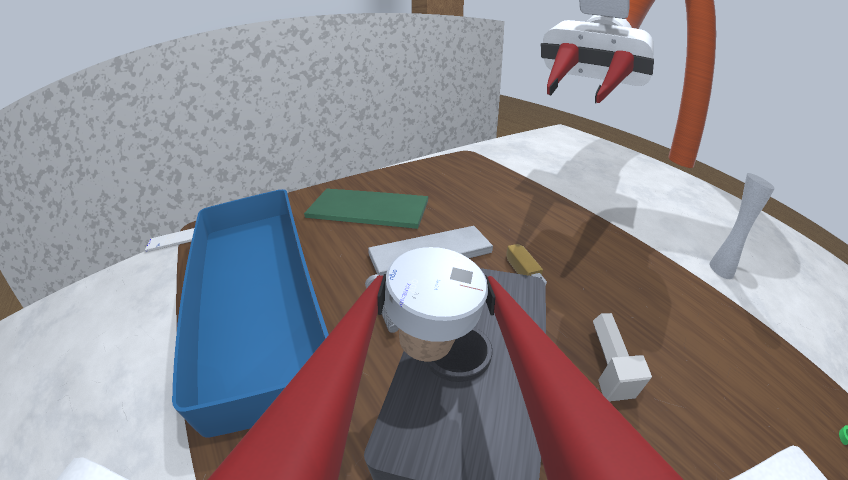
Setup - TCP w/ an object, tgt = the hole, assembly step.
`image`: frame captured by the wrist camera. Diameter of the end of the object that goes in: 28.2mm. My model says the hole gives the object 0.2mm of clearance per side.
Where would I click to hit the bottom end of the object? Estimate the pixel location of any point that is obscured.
[425, 339]

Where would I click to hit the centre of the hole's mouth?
[458, 348]

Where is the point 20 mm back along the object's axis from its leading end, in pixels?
[431, 311]

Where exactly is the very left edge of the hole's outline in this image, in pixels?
[428, 346]

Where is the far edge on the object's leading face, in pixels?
[428, 319]

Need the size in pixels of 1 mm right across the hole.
2.1

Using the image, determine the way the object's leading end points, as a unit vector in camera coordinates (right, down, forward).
[-0.11, 0.79, 0.61]

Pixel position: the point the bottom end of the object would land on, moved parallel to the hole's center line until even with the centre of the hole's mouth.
[425, 350]

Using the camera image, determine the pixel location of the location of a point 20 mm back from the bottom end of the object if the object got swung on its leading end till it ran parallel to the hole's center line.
[426, 309]

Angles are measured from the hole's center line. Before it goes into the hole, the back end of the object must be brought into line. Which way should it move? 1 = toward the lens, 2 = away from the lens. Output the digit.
2

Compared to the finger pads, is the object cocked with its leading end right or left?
Left

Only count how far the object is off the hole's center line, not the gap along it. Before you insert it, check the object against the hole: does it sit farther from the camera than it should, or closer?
Closer

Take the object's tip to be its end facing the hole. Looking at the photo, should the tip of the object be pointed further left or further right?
It should be pointed further right.

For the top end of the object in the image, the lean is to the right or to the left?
right
